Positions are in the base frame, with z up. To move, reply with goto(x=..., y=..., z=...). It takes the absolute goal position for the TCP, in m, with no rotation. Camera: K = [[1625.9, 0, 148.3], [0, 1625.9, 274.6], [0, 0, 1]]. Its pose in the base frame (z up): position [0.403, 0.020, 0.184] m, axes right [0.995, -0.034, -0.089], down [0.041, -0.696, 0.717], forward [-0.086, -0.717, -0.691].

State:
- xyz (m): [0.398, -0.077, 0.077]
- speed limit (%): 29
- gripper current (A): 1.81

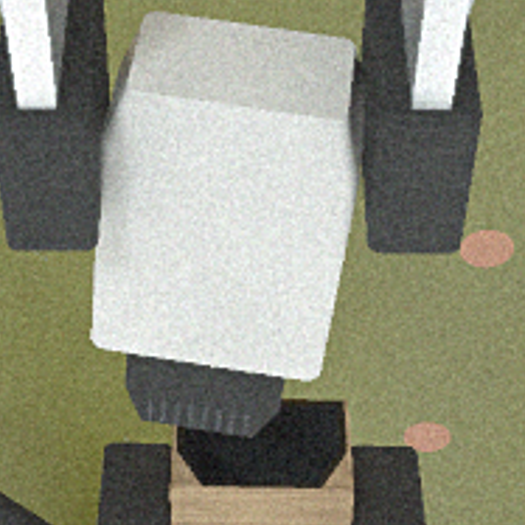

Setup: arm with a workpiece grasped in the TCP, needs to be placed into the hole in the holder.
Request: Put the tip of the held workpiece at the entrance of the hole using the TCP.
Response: goto(x=0.404, y=-0.085, z=0.077)

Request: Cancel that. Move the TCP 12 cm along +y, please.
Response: goto(x=0.398, y=0.043, z=0.077)
